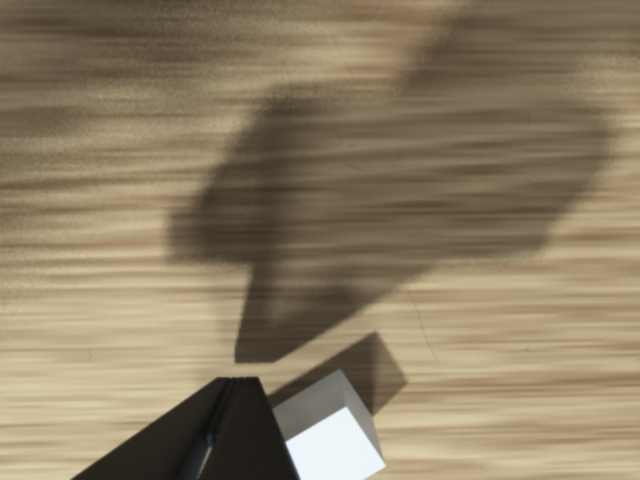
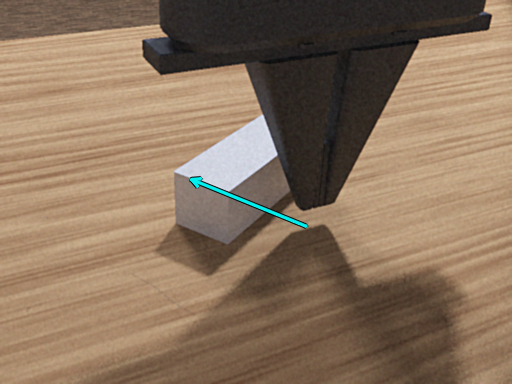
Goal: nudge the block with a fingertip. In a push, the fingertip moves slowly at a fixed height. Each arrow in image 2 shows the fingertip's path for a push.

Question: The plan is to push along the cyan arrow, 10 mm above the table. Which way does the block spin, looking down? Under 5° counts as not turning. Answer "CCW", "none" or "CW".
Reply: CW

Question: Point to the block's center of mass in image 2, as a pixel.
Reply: [247, 172]
